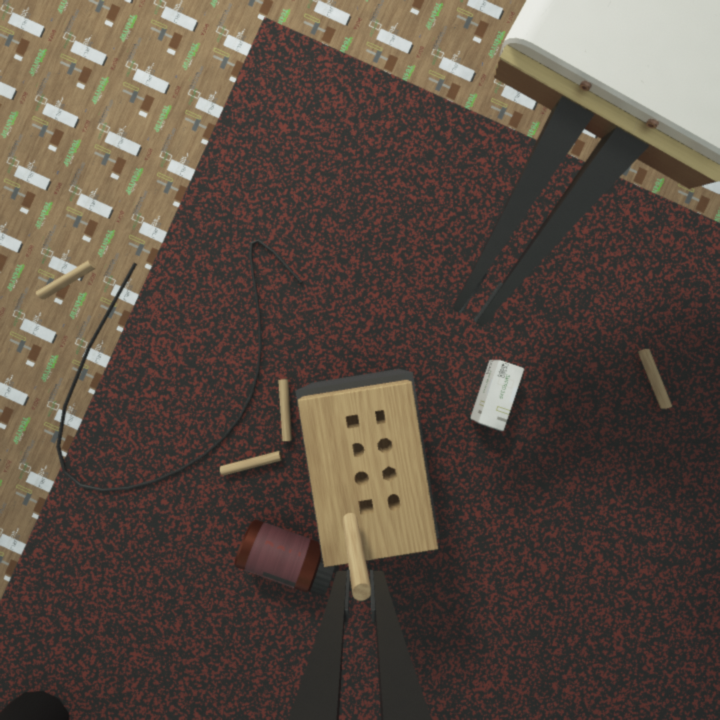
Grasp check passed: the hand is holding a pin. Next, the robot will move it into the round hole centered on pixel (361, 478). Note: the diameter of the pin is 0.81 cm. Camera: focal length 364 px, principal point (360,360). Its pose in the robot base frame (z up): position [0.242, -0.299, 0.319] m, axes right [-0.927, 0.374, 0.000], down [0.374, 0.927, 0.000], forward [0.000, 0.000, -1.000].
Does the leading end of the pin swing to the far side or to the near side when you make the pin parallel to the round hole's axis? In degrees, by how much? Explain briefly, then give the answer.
If it were straight, the pin would be seen about 24° from end-on
It's seen about 33° from end-on
Its rear end leans 33 - 24 = 9° to the far side, so its leading end points to the near side
Answer: Far side, 9°
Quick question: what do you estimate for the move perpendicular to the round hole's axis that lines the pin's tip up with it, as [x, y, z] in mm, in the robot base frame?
[-13.7, -16.4, 0.0]
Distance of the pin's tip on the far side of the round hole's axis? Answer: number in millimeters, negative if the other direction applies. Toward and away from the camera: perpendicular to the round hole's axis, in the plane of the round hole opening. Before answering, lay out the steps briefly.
Leading end at (350,519), round hole at (361,478)
Gap along the axis ≈ 8.6 mm
Pushed straight in, it lands at (350,513)
Its miss has a component of 35.0 px to the far side
Scale that way ≈ 1.71 px/mm
Offset = 35.0 / 1.71 = 20.5 mm
Answer: 20.5
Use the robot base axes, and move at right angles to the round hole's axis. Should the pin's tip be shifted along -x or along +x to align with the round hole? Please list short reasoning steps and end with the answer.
Move right ≈ 6.0 mm, along [-0.92, 0.40, 0.00]
Move to the far side ≈ -20.5 mm, along [0.40, 0.92, 0.00]
x: 6.0 × -0.92 + -20.5 × 0.4 = -13.7 mm
Answer: -x
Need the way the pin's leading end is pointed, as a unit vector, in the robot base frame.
[0.06, -0.19, -0.98]
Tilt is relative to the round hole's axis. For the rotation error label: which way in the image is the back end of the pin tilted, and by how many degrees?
Right, 7°
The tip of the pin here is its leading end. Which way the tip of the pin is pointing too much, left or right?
It points too much to the left.
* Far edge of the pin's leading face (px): (349,526)
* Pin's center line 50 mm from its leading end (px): (361,587)
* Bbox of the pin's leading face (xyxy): [342, 512, 357, 526]
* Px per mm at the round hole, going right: 1.7
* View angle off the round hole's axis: 18°
